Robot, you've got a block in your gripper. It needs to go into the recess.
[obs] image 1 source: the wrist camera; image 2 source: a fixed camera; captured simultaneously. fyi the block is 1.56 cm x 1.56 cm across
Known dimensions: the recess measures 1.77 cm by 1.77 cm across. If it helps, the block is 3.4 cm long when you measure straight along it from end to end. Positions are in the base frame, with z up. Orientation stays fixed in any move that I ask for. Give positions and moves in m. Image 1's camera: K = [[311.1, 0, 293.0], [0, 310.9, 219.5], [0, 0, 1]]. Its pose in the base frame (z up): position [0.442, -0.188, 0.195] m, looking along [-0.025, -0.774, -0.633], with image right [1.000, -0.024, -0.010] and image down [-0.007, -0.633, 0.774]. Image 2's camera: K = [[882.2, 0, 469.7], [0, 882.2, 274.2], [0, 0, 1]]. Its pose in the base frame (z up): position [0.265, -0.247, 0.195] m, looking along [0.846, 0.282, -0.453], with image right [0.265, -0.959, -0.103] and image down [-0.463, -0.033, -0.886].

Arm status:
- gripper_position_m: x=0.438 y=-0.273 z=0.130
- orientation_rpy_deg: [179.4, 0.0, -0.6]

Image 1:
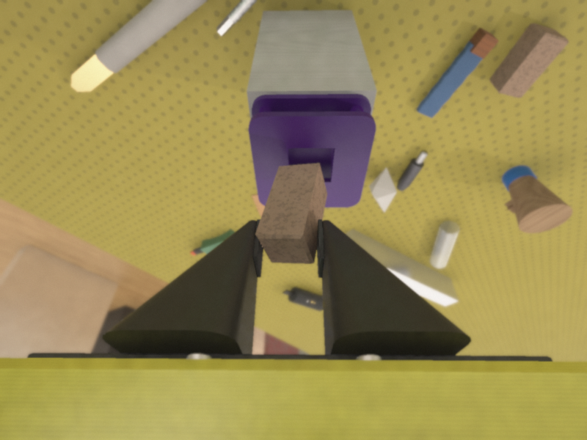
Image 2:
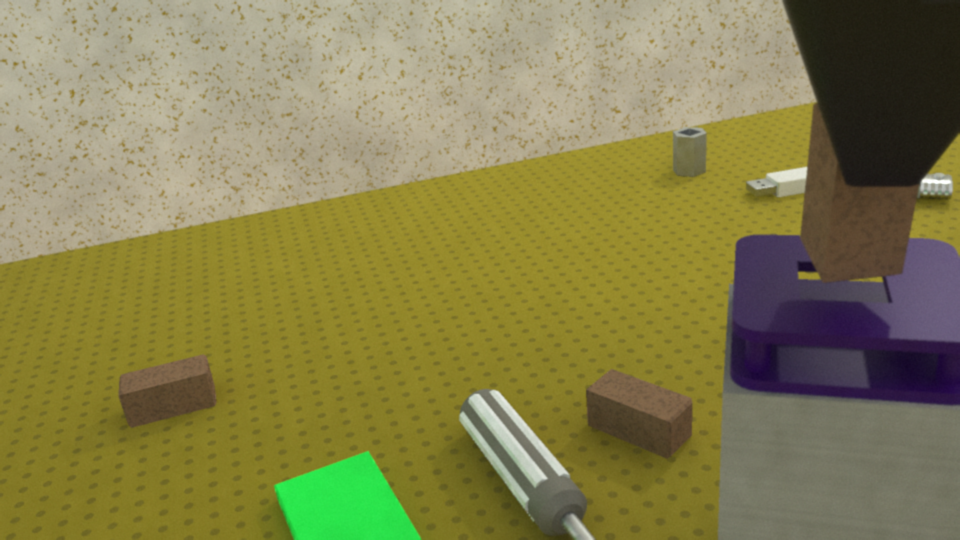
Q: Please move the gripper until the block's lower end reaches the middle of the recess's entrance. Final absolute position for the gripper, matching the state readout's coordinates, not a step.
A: x=0.441 y=-0.273 z=0.123
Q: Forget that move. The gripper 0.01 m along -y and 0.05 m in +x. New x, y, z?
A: x=0.488 y=-0.283 z=0.130
